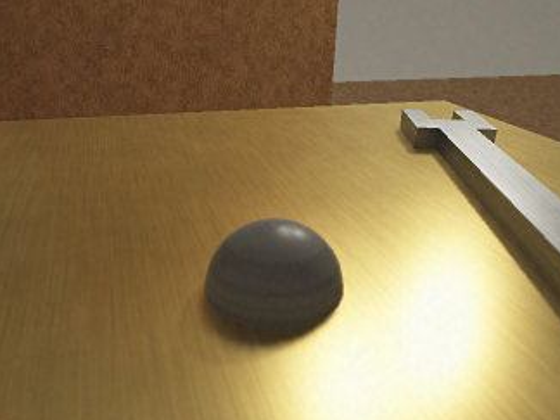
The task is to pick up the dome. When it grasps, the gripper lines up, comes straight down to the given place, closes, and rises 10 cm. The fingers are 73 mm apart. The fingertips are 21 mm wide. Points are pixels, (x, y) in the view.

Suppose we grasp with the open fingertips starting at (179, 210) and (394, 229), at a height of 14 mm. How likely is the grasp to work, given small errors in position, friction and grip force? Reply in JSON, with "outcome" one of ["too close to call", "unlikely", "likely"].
{"outcome": "unlikely"}
